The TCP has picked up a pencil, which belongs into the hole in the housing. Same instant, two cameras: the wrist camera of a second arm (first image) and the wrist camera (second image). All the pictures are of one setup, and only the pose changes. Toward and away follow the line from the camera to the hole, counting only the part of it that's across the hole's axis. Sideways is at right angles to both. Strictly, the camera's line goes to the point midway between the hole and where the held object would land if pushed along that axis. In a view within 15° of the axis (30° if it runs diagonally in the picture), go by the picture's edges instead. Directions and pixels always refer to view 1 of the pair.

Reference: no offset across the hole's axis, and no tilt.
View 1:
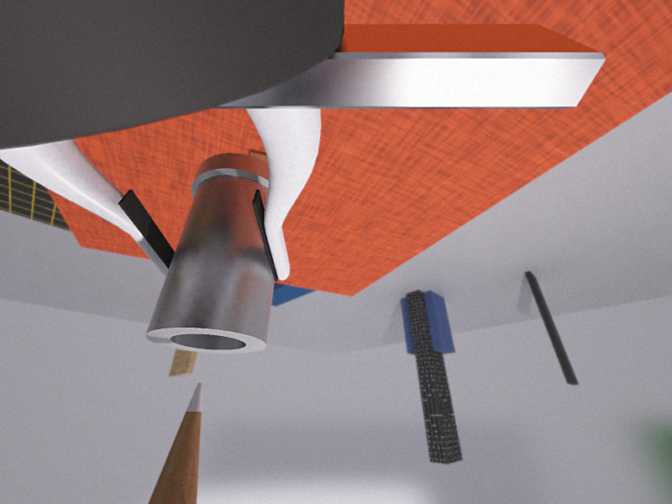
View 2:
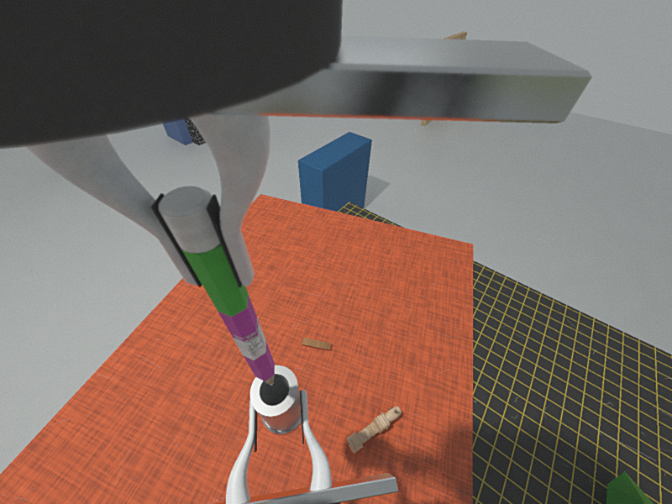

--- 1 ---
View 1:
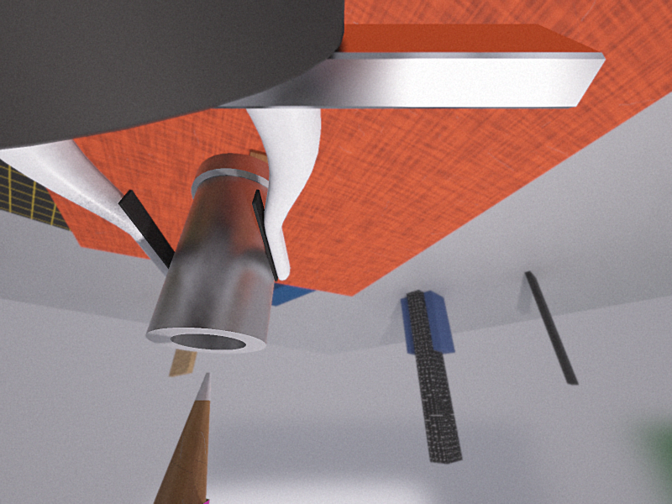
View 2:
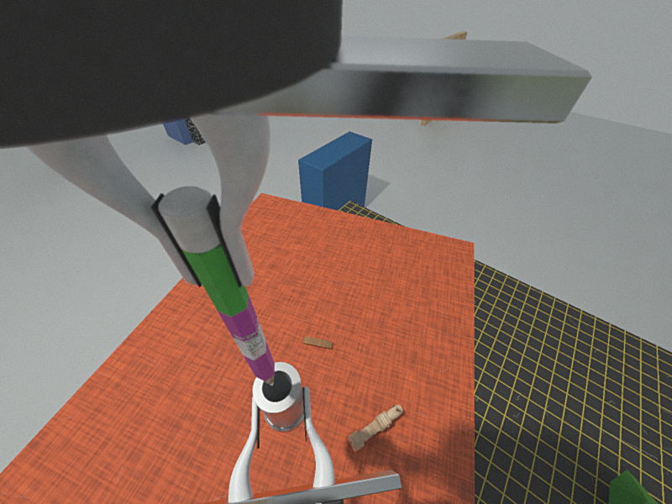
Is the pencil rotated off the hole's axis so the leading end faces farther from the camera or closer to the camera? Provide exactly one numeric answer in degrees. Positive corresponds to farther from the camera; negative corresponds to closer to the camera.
0

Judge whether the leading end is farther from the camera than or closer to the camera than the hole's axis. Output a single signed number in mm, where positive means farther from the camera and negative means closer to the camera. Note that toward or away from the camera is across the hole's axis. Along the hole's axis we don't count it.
-2

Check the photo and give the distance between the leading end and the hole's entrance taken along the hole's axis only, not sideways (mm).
6 mm

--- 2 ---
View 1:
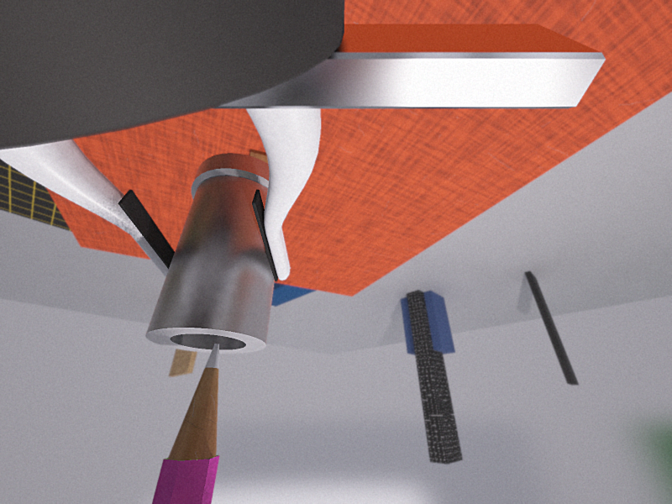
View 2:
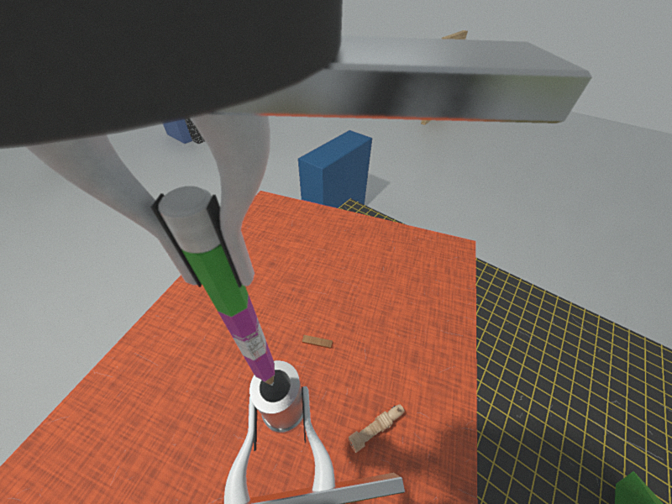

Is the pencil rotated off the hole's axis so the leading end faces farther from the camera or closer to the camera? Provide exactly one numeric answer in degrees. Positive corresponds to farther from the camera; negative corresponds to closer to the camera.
0

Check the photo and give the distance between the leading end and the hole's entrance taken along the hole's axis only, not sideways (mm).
0 mm

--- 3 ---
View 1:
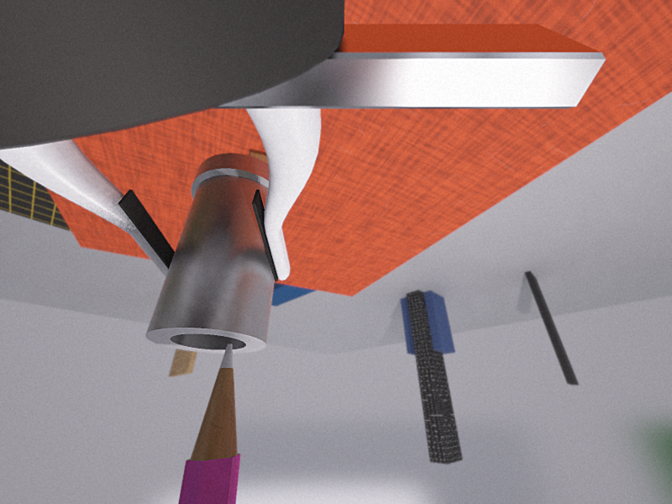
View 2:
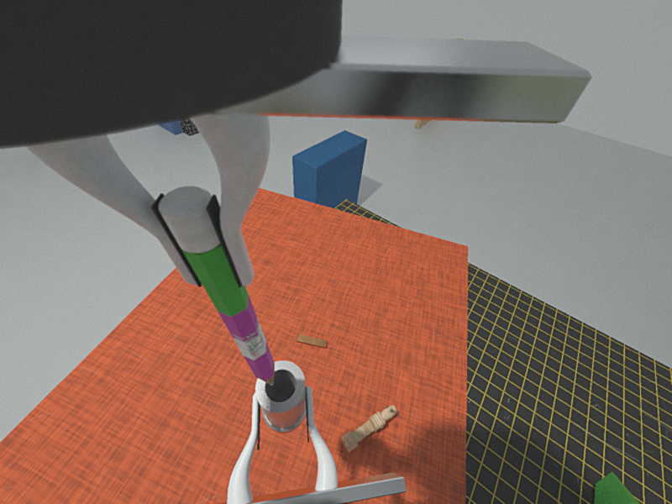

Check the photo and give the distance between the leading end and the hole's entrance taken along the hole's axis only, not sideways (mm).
0 mm

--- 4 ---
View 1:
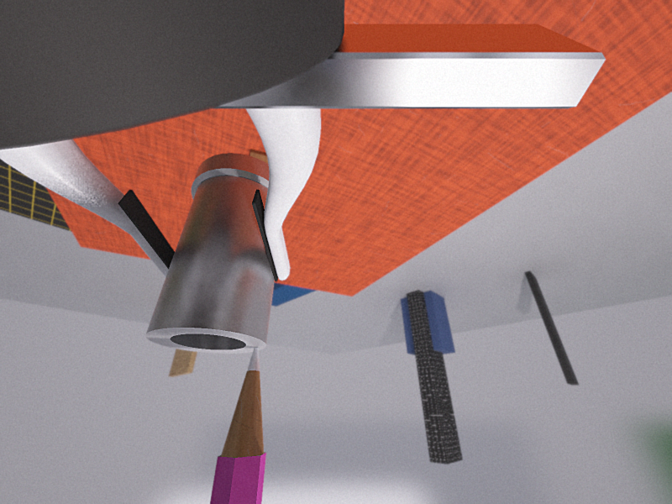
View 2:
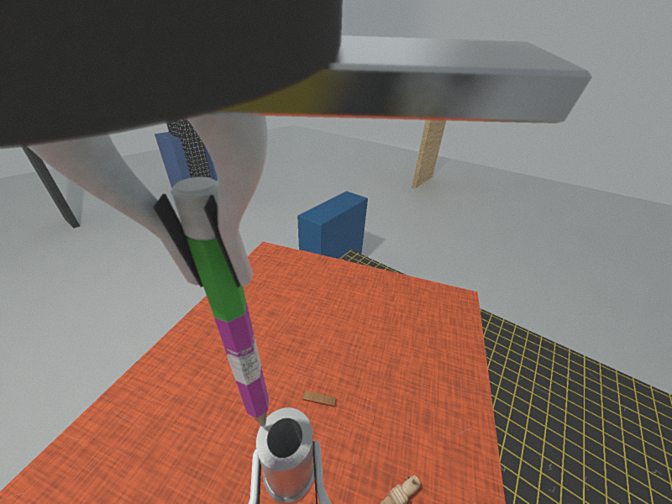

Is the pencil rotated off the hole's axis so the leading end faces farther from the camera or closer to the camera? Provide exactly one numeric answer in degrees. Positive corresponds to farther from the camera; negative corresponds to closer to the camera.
0

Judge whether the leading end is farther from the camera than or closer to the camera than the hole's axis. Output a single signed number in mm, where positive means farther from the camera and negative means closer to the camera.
+1

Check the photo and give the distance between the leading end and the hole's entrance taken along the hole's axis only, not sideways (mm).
0 mm
